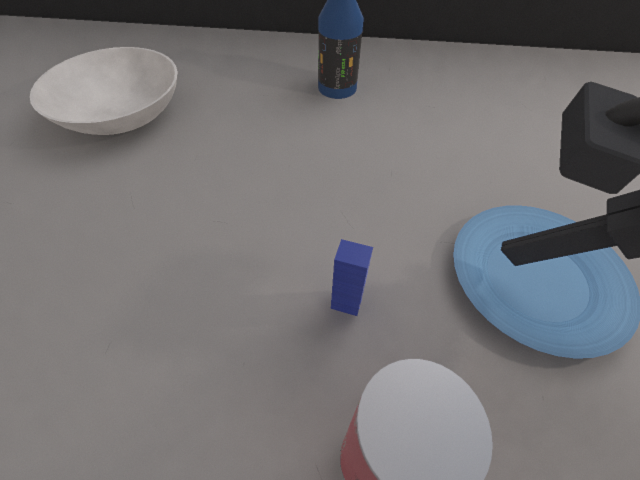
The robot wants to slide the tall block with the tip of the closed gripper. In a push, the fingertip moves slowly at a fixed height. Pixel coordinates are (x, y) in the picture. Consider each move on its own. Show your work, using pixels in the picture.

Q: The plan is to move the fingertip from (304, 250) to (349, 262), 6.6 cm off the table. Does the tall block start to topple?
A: Center of mass: (349, 280)
The push is 6.6 cm up, and the edge of the base is 1.2 cm past the center of mass.
Tipping takes table friction over about 0.2, and most tables have more.
Answer: Yes.

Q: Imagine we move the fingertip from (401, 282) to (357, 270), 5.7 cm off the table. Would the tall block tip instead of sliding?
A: Center of mass: (349, 280)
The push is 5.7 cm up, and the edge of the base is 1.2 cm past the center of mass.
Tipping takes table friction over about 0.2, and most tables have more.
Answer: Yes
